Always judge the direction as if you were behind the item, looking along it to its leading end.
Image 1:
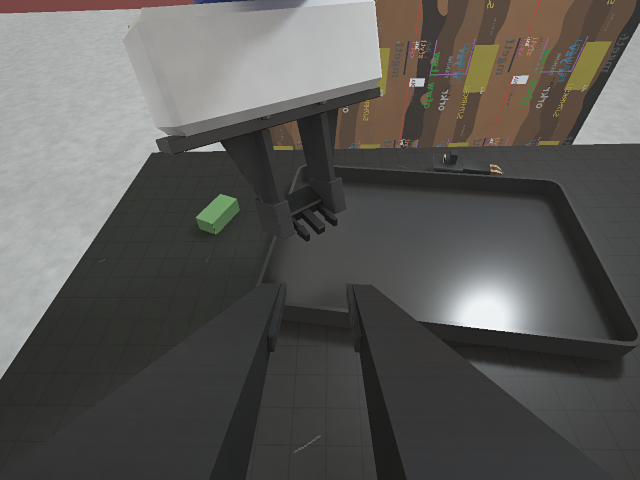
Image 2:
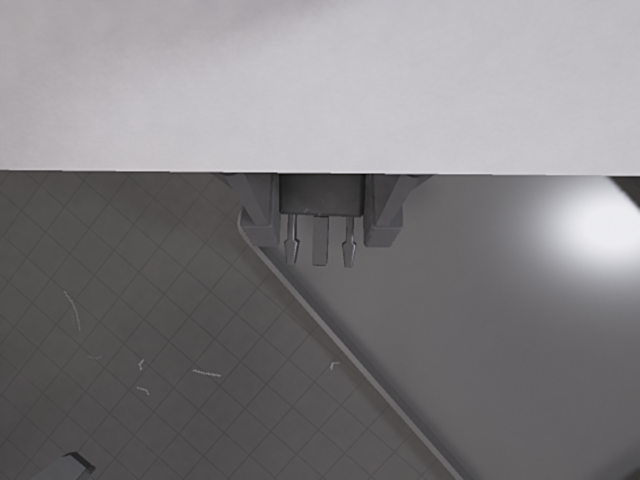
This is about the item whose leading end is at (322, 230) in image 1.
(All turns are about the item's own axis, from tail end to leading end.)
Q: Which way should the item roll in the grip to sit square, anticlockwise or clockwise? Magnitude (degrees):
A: 6° anticlockwise
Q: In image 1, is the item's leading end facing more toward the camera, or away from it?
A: Toward
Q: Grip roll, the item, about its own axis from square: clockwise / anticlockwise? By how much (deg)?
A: 6° clockwise
